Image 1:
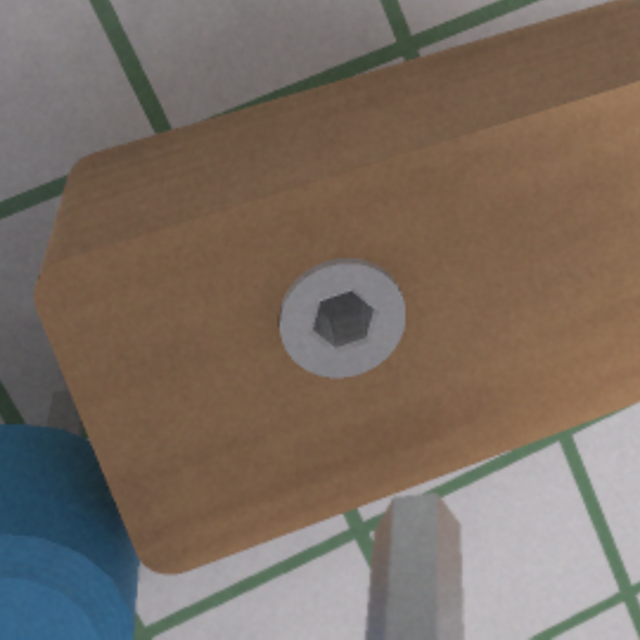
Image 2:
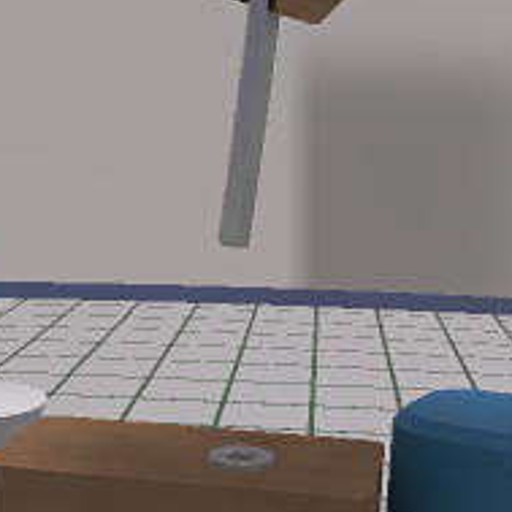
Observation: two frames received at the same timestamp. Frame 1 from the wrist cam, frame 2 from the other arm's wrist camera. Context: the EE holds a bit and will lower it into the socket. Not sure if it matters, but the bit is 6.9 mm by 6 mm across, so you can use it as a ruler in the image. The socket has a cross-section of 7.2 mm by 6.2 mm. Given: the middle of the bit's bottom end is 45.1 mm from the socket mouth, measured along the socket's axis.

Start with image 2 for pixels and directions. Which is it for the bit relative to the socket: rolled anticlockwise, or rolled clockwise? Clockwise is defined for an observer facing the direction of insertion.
clockwise
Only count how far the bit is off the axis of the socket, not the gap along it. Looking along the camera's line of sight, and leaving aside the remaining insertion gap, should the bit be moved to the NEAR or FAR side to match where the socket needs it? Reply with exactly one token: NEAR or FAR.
FAR
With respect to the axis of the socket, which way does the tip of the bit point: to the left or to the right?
left
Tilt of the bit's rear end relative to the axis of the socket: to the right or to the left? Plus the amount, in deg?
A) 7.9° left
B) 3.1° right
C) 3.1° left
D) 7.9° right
D
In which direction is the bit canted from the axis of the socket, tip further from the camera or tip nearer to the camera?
further
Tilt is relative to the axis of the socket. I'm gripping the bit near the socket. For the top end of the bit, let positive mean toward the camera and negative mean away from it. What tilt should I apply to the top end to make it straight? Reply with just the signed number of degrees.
-6.0
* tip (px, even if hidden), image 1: [417, 525]
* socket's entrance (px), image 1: [343, 321]
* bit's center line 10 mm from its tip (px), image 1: [415, 603]
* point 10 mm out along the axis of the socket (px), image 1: [353, 362]
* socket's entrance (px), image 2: [241, 455]
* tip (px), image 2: [232, 244]
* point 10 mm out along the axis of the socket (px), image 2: [242, 409]
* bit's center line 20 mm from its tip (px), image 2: [246, 147]
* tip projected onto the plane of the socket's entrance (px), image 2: [229, 458]
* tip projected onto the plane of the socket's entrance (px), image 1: [355, 294]
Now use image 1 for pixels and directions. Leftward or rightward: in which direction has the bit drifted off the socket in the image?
Rightward
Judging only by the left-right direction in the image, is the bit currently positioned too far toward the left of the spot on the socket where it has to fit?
No
